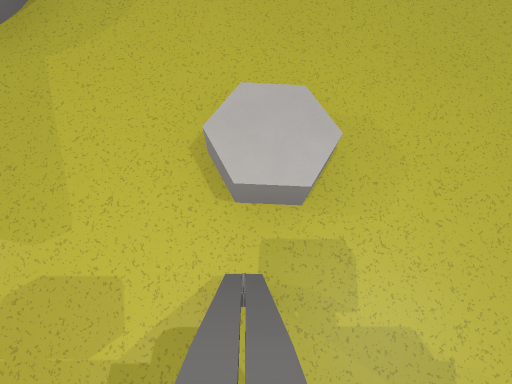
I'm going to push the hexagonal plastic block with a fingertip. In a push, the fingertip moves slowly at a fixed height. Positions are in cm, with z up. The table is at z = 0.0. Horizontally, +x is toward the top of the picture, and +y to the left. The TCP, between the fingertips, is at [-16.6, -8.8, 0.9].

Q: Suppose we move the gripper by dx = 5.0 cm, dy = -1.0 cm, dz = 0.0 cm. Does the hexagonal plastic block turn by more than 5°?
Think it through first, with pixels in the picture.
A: The push goes from [243, 279] to [264, 178].
In the picture, it goes mostly up.
The center of mass is at [271, 143].
The push's line passes through the center of mass.
Pushing up, through the center of mass, slides it with almost no turn.
Answer: No
